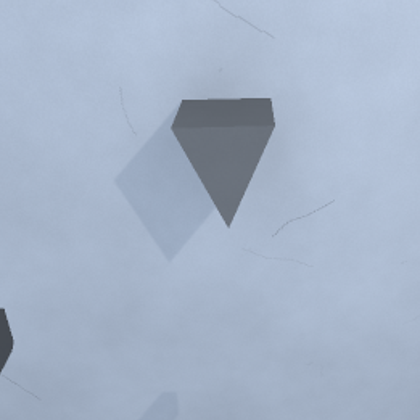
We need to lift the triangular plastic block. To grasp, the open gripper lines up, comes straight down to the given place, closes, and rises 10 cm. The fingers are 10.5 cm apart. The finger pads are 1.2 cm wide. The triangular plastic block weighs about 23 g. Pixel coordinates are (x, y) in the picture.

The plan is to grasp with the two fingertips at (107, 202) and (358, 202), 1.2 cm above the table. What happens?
It's held firmly, and lifts cleanly.
